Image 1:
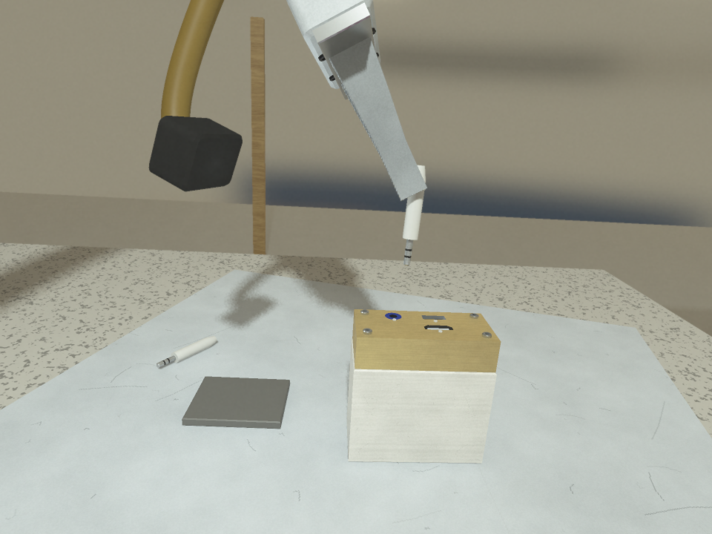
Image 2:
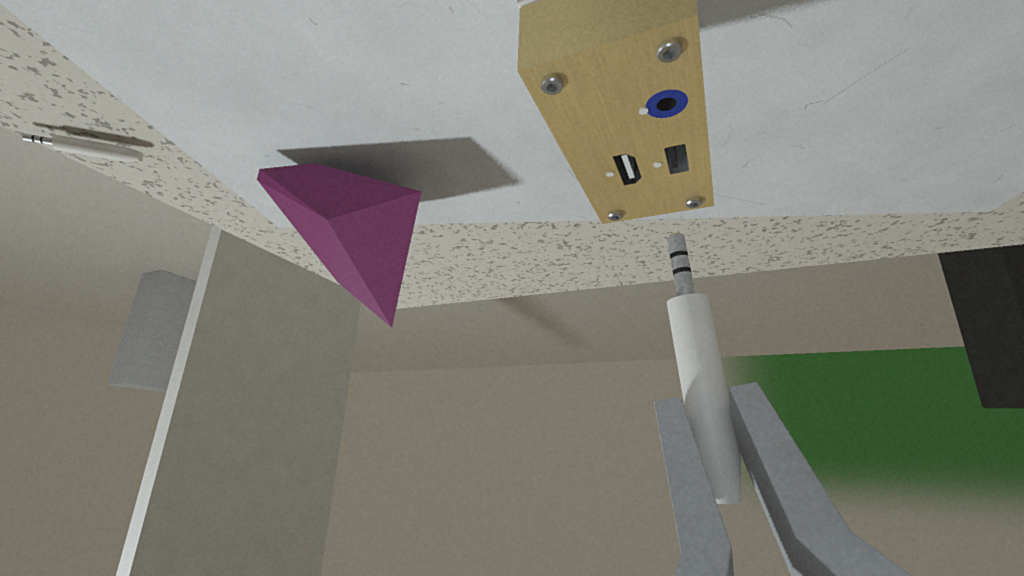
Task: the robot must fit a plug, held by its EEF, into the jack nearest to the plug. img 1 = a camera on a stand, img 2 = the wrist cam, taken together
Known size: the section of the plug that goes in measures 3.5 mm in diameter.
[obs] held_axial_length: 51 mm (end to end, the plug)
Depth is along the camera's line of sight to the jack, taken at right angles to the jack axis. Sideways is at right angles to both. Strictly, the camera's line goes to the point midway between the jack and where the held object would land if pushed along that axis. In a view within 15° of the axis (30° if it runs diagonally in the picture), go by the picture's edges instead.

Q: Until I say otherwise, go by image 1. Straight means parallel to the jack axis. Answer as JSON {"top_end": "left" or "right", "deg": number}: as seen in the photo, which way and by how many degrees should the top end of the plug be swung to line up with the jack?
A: {"top_end": "left", "deg": 2}

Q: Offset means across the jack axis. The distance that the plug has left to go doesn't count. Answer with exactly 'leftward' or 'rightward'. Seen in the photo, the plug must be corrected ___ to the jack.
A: leftward

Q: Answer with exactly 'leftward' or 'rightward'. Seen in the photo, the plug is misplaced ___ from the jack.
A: rightward

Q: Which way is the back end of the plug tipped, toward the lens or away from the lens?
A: Away from the lens

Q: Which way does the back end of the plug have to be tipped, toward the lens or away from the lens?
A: Toward the lens
